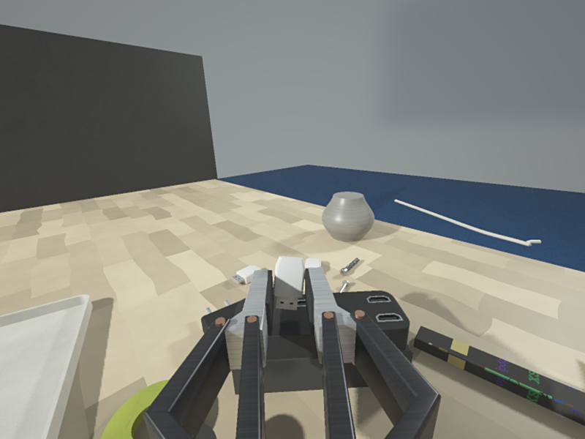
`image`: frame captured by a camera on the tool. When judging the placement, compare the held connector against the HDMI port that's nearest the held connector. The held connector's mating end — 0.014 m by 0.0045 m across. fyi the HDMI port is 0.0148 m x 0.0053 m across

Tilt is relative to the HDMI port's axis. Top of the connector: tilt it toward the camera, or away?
Toward
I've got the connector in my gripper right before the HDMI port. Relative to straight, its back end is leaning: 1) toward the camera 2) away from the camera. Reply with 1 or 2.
2
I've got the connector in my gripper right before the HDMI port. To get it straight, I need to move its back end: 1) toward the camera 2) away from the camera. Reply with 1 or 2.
1
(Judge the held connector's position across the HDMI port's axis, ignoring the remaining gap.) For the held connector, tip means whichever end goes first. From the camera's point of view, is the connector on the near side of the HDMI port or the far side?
The near side.
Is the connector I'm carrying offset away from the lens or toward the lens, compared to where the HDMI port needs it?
It's offset toward the lens.
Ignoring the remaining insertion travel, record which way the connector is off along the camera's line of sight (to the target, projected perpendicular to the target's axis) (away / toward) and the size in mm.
Toward, 17 mm
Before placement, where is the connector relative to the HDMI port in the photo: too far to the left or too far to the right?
It's too far to the left.
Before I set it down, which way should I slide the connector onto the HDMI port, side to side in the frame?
Right
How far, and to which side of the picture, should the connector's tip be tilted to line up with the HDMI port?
8° to the right
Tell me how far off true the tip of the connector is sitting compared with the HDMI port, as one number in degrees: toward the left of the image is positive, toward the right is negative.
8°
